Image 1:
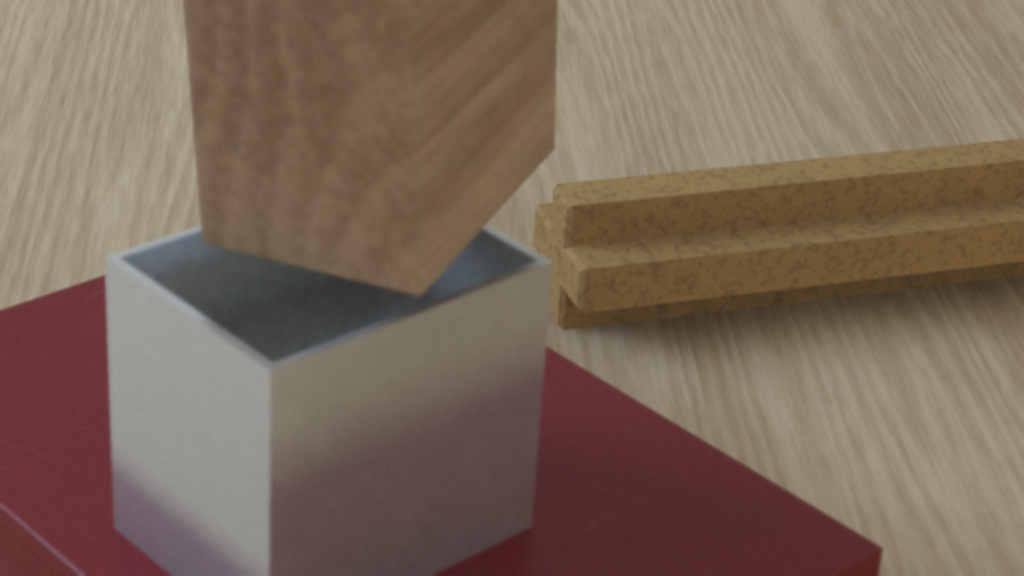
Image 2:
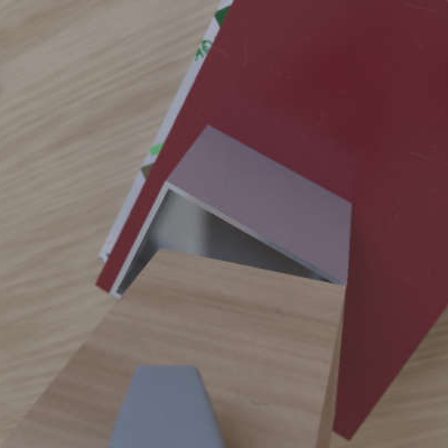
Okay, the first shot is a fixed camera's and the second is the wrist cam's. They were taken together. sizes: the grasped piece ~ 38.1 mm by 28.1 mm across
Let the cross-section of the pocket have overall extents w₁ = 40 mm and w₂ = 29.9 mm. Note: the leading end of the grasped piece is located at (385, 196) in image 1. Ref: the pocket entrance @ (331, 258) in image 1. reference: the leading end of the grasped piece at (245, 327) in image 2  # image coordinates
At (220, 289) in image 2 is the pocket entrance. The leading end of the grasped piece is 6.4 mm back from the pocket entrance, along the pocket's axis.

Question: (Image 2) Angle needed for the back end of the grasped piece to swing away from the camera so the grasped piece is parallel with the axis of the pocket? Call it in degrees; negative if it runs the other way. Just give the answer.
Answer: 1
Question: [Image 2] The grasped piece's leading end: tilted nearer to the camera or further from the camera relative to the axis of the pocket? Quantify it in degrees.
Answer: 1° further
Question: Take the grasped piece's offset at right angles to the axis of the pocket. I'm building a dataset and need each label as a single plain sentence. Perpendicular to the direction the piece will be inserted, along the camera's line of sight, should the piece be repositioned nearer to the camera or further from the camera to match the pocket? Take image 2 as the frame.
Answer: It should be repositioned nearer to the camera.
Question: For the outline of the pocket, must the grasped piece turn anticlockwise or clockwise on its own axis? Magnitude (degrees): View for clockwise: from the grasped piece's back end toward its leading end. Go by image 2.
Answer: 24° clockwise
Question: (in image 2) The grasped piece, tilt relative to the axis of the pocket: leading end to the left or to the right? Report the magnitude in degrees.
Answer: 4° right
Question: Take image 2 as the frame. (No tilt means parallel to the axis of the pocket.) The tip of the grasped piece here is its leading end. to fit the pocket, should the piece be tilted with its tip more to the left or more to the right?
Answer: left
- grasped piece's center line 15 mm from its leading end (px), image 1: (382, 84)
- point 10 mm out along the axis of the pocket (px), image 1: (332, 184)
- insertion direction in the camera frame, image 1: [-0.06, 0.87, 0.49]
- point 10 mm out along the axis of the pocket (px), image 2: (210, 315)
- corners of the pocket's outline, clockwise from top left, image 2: (168, 188), (338, 285), (272, 388), (116, 292)
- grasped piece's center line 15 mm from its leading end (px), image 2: (226, 372)
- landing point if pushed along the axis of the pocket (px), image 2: (250, 310)
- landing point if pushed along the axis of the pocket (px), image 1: (383, 243)
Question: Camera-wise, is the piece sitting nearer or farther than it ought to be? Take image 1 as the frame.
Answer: farther
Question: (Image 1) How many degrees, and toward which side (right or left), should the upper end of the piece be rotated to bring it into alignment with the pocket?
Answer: 3° to the right
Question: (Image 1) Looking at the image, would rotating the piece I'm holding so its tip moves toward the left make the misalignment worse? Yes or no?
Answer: No
